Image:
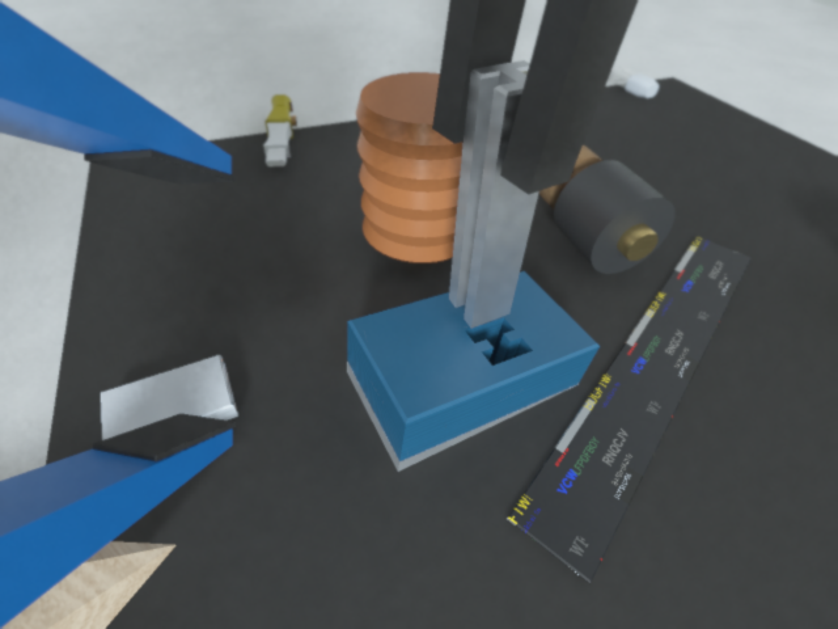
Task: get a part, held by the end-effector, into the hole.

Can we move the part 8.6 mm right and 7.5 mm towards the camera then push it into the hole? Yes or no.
No. Tilt the part's rear end 4 degrees right and 5 degrees away from the camera, pivoting on its tip. Then make that move, and slide it straight in.

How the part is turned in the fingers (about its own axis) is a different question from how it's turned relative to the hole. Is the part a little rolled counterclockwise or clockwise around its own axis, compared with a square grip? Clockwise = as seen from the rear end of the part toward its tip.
Clockwise
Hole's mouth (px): (498, 340)
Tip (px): (478, 307)
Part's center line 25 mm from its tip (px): (489, 243)
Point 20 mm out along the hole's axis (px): (515, 290)
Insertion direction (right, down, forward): [-0.11, 0.71, 0.69]
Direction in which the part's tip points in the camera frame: [-0.02, 0.68, 0.74]
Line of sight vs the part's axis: 44 degrees
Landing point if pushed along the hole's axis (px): (476, 316)
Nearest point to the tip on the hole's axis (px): (501, 331)
